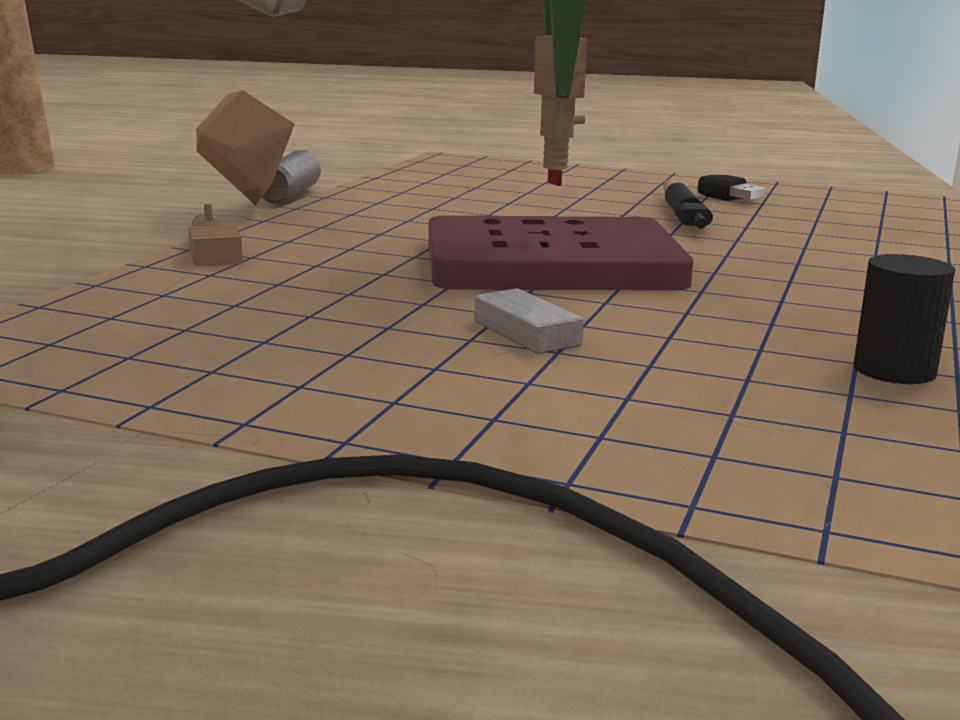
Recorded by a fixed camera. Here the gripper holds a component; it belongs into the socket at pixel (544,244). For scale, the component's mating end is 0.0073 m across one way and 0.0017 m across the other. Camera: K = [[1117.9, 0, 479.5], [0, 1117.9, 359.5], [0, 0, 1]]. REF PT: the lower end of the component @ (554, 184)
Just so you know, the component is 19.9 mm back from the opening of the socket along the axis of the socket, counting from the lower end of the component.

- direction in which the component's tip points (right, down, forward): [-0.02, 0.94, 0.34]
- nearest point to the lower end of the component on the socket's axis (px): (547, 189)
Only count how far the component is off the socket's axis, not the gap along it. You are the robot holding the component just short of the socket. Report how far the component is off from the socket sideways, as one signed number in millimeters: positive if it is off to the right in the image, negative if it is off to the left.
+2.6 mm
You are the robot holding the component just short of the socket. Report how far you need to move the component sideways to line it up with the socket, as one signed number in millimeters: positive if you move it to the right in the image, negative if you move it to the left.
-2.6 mm
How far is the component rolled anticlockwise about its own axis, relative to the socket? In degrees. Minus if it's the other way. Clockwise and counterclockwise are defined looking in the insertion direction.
26.6
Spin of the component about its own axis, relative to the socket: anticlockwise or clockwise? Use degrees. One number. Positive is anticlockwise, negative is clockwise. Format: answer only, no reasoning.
26.6
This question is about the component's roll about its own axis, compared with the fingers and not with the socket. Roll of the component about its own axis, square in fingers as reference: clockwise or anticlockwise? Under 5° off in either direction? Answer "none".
anticlockwise
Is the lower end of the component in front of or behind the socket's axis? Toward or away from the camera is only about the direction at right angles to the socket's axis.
behind
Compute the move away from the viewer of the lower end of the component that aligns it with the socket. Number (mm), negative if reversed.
-10.3
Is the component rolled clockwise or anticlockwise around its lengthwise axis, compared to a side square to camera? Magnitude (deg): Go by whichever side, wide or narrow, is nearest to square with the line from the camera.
anticlockwise, 34.6°
